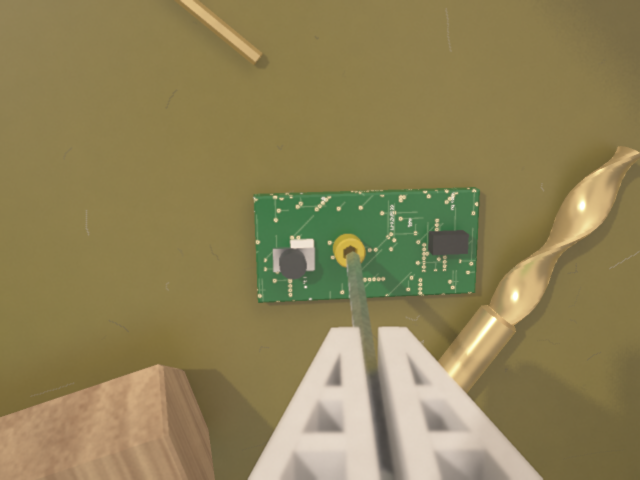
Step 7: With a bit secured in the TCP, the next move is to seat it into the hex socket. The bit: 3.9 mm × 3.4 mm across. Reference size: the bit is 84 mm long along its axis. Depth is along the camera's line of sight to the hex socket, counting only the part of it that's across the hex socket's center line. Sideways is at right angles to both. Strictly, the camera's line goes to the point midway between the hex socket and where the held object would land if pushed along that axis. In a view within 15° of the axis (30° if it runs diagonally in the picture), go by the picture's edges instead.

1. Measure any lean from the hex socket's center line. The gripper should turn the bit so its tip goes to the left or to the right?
So the tip goes to the left.
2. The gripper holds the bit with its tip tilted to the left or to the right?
The tip is tilted to the right.
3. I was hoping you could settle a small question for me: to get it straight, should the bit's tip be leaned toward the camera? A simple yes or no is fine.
No
